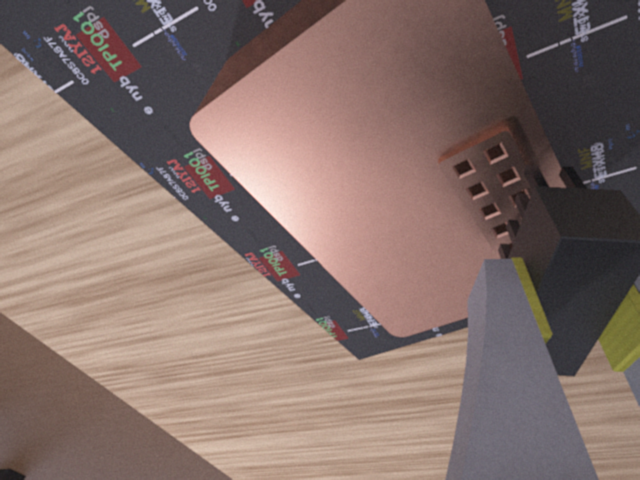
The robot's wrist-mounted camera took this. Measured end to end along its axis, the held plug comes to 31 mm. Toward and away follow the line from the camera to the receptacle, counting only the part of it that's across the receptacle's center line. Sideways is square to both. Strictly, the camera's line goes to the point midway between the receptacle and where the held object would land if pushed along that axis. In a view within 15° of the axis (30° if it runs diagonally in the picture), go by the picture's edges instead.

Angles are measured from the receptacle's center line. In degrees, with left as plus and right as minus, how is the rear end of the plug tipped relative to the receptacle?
-2.8°

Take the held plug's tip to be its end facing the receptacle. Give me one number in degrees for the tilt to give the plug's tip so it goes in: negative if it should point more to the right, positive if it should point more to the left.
-2.8°

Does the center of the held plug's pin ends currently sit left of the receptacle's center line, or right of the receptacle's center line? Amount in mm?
3.7 mm right

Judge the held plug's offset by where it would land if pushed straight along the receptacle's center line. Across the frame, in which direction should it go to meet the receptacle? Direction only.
left

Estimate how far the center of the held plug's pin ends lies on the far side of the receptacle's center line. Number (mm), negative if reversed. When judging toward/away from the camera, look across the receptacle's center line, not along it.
4.9

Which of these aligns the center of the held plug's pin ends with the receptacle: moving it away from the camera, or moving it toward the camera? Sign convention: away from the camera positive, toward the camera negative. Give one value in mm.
-4.9

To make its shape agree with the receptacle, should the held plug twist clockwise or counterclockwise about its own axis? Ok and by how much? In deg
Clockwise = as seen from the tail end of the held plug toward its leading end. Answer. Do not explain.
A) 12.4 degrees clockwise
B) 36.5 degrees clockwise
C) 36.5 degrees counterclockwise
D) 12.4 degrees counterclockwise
C

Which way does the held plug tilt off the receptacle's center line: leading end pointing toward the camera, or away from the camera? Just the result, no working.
Away

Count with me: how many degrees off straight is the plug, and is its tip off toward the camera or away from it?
2.9 degrees, away from the camera.
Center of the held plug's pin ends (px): (527, 224)
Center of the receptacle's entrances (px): (504, 205)
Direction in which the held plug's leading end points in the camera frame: [0.08, -0.64, 0.77]
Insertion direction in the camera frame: [0.10, -0.69, 0.72]
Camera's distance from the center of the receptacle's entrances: 12.8 cm
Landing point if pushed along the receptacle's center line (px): (523, 213)
